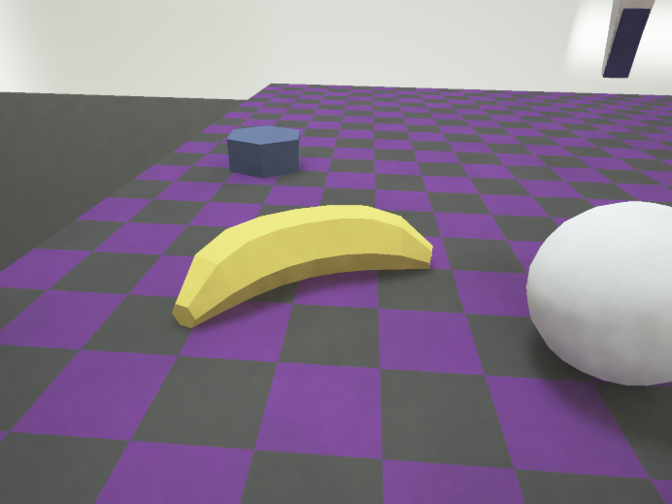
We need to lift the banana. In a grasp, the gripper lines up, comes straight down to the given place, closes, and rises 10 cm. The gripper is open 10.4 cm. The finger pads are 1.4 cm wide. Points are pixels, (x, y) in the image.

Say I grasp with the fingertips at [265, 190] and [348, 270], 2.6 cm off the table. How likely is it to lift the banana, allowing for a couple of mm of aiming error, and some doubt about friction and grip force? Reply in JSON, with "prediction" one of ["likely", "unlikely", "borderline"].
{"prediction": "borderline"}
